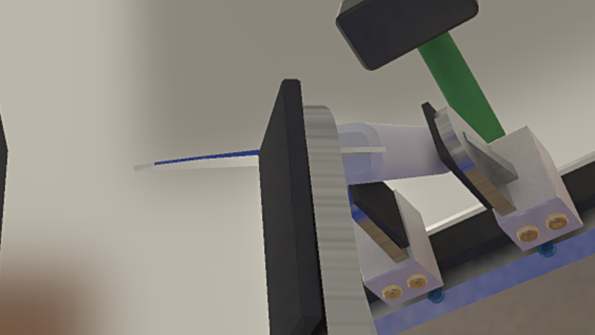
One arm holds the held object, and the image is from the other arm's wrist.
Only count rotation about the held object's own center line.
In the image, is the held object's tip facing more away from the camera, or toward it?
Toward
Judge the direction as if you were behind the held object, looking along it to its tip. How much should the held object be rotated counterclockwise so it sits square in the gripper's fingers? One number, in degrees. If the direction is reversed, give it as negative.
-20.1
